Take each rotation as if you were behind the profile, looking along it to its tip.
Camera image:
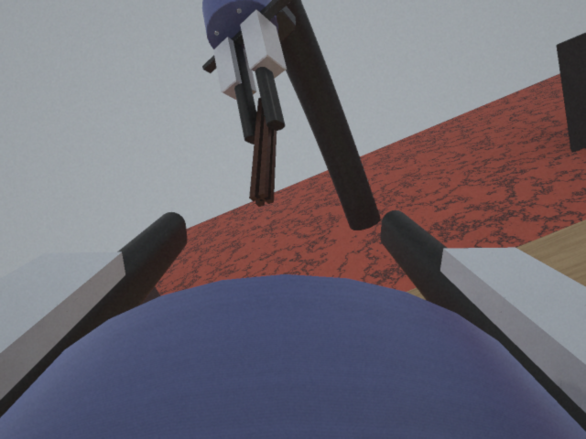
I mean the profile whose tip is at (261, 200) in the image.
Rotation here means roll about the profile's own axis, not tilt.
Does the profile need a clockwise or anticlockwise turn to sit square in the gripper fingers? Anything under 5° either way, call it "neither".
Clockwise
